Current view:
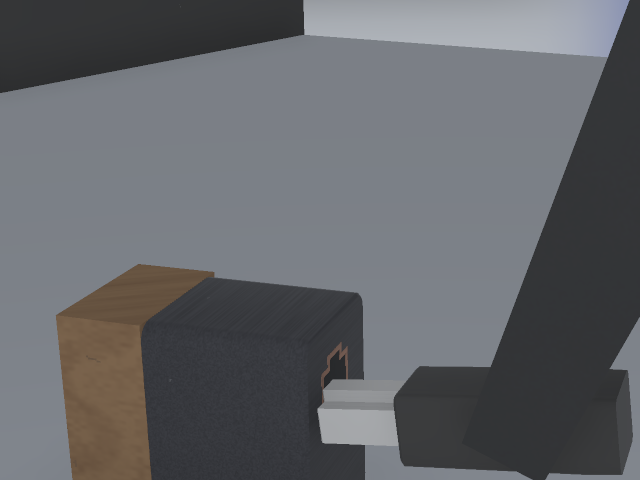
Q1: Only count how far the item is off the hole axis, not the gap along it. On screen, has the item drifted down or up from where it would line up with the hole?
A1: Down

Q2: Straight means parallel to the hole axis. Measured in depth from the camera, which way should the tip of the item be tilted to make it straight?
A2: Toward the camera

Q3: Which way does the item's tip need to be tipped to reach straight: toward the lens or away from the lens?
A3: Toward the lens, by 4°.

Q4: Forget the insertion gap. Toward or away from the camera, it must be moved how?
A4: Away from the camera

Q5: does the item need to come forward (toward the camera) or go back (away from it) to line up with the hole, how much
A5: back, 5.7 mm

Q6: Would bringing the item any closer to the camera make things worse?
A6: Yes

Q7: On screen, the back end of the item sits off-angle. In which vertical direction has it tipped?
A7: Up

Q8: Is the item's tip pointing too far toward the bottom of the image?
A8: Yes
